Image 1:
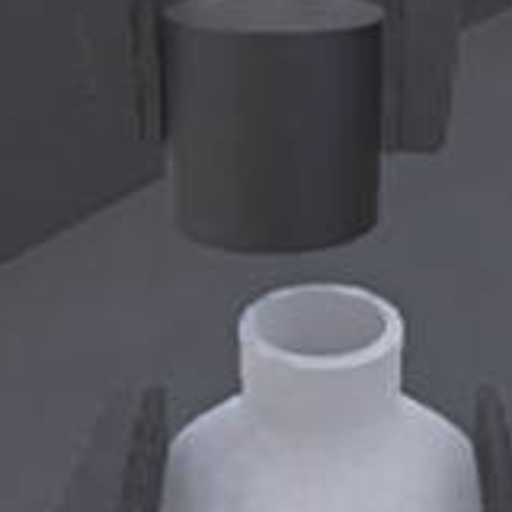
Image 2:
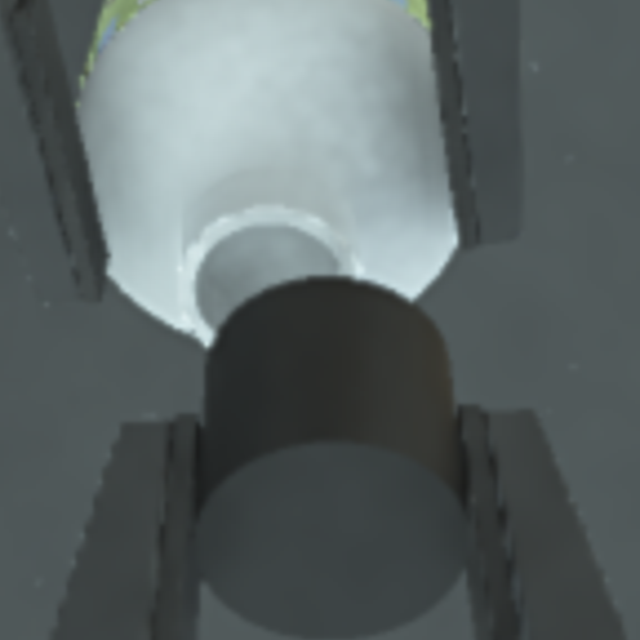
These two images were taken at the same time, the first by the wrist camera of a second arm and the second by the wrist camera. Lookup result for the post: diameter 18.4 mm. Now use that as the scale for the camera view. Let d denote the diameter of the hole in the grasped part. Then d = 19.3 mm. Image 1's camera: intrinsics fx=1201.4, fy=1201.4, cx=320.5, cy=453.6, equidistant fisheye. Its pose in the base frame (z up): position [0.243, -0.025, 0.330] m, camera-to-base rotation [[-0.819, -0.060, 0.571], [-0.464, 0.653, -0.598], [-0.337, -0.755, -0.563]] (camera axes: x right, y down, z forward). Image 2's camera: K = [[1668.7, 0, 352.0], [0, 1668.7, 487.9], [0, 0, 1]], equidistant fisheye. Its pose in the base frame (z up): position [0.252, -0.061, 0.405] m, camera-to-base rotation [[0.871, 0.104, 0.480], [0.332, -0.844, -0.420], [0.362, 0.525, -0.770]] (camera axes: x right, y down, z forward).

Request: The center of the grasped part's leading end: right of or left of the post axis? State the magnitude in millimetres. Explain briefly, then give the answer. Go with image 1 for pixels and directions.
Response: Leading end at [274, 216], post at [320, 322]
Gap along the axis ≈ 11.9 mm
Pushed straight on, it lands at [276, 308]
Its miss has a component of 44.2 px left
Scale that way ≈ 8.71 px/mm
Offset = 44.2 / 8.71 = 5.1 mm
=> Left, 5.1 mm
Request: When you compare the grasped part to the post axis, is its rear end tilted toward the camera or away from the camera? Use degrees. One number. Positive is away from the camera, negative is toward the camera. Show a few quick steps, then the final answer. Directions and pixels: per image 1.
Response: If it were straight, the grasped part would be seen about 64° from end-on
It's seen about 69° from end-on
Its rear end leans 69 - 64 = 5° away from the camera, so its leading end points toward the camera
=> 5
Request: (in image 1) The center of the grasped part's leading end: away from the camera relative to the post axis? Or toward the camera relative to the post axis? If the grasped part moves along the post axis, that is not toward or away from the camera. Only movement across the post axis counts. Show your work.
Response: Image 1: leading end at [274, 216], post at [320, 322]
Image 2: leading end at [327, 373], post at [269, 290]
Let g be the gap along the axis, d the offset away from image 1's camera, and s the offset to the right in image 1
s ≈ -5.1 mm
In image 1 it looks 11.7 mm out along the axis: 0.86 g + 0.51 d + 0.01 s = 11.7
In image 2 it looks 7.7 mm out along the axis: 0.5 g + 0.85 d + 0.18 s = 7.7
Solving: g = 11.8 mm, d = 3.2 mm
=> Away
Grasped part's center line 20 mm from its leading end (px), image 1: [274, 40]
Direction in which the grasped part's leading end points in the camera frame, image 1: [-0.01, 0.85, 0.53]
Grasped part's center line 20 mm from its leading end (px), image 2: [331, 519]
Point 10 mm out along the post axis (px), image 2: [268, 344]
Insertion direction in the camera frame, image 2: [-0.03, -0.60, 0.80]
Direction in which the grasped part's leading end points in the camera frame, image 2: [-0.03, -0.67, 0.74]
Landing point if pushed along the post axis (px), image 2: [325, 309]
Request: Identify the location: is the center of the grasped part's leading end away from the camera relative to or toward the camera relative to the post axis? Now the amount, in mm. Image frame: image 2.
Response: Away, 2.2 mm
